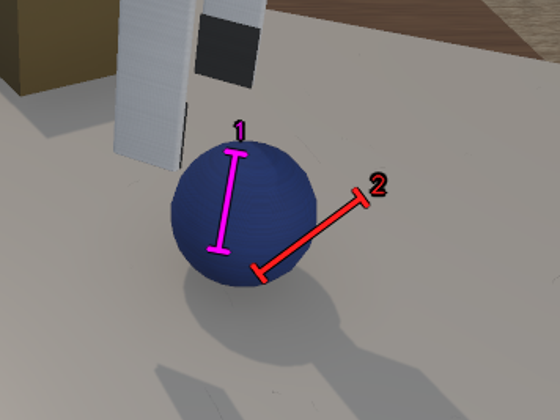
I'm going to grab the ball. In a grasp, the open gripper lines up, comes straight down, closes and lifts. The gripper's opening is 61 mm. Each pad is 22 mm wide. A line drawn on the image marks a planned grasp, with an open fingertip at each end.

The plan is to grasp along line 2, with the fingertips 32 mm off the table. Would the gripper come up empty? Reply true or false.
true
